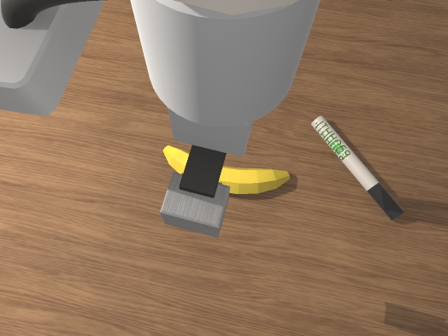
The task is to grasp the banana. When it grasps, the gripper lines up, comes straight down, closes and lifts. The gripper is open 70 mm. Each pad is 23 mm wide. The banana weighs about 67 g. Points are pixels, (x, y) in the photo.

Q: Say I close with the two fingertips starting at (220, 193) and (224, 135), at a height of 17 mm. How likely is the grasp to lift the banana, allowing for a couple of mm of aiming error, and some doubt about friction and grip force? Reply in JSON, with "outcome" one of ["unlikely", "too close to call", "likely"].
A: {"outcome": "too close to call"}
